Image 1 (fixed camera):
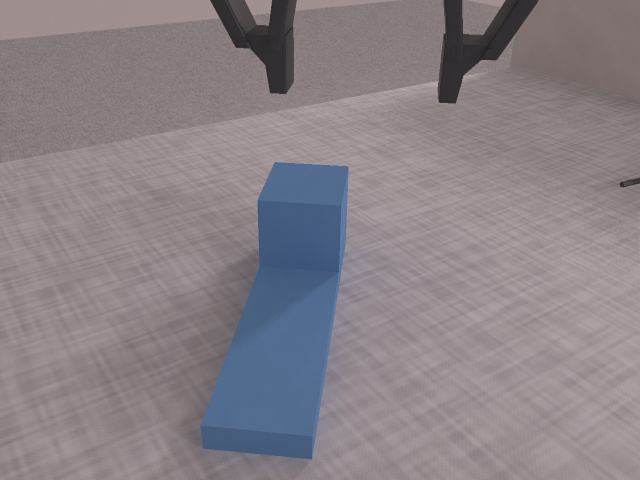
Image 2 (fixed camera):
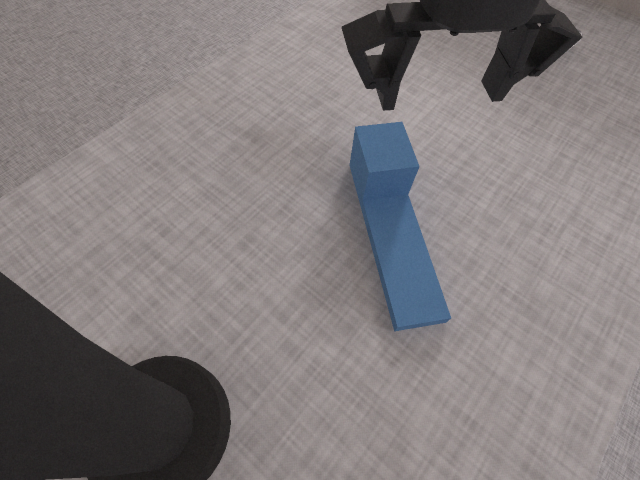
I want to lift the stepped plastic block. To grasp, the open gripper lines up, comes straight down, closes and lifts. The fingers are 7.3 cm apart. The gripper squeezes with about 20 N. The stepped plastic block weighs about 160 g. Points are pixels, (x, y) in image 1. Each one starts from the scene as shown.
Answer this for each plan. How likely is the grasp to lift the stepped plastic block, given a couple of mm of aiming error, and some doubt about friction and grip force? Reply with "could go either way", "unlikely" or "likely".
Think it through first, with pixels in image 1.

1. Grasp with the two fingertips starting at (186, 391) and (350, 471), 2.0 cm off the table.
Way in: clear.
Between the pads: nothing. They close 0.7 cm short of it.
Answer: unlikely

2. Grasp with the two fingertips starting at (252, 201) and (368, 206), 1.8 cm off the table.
Way in: clear.
Between the pads: nothing. They close 0.5 cm to the side of it.
Answer: unlikely
